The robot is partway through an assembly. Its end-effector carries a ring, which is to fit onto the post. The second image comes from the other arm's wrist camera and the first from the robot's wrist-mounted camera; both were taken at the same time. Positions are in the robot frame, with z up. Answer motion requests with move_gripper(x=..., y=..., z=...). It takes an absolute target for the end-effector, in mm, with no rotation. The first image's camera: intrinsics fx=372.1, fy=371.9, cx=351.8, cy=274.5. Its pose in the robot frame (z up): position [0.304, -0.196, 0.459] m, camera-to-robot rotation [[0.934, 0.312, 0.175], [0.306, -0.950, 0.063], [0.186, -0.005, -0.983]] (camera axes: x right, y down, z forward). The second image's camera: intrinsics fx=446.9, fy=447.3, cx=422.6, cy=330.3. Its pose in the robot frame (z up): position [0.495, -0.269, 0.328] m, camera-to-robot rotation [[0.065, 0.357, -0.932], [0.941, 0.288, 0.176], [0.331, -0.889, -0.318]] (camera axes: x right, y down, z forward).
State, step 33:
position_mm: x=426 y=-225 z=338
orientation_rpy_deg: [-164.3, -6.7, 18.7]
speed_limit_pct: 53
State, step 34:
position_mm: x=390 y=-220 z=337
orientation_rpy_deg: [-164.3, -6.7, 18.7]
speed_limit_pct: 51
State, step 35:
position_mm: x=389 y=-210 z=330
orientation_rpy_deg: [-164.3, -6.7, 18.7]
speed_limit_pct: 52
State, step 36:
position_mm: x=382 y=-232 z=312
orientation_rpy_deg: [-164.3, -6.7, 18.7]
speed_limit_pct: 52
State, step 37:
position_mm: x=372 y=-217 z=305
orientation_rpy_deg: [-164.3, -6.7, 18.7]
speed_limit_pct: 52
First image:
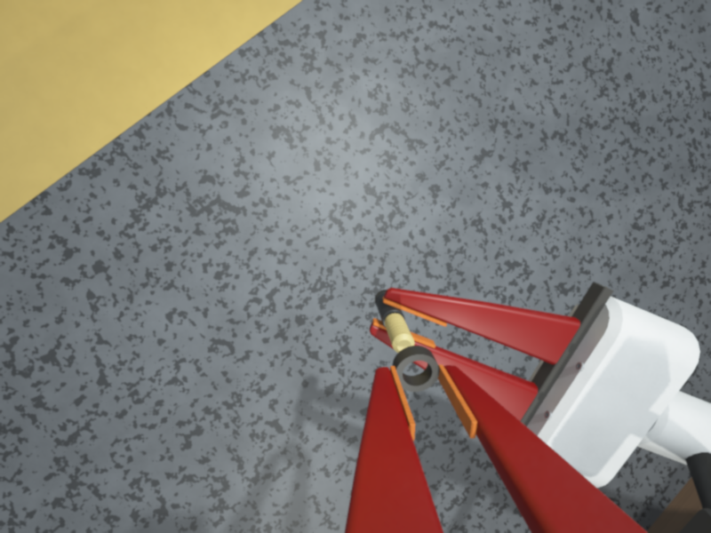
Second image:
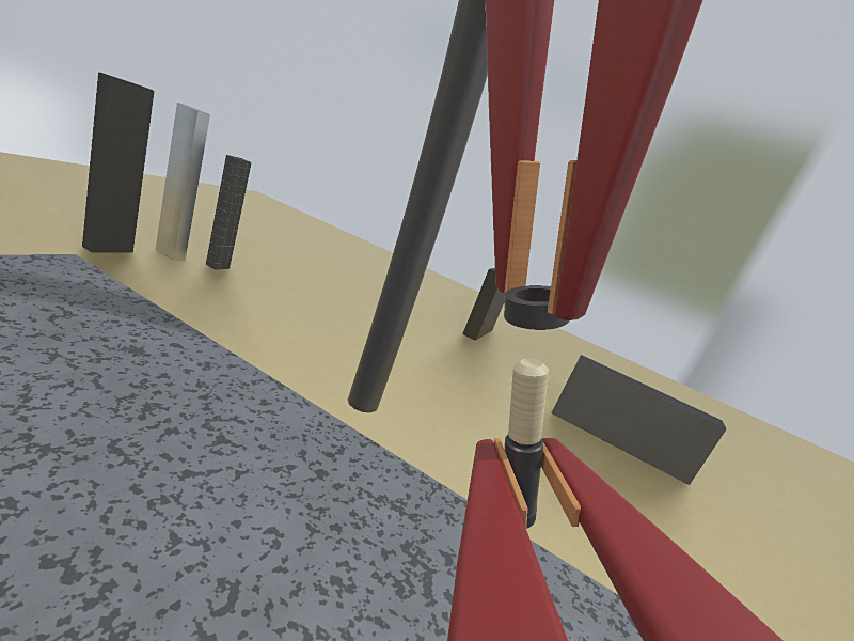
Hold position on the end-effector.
move_gripper(x=372, y=-217, z=305)

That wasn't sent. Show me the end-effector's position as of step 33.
x=426 y=-225 z=338

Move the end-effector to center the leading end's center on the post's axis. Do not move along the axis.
move_gripper(x=371, y=-217, z=305)
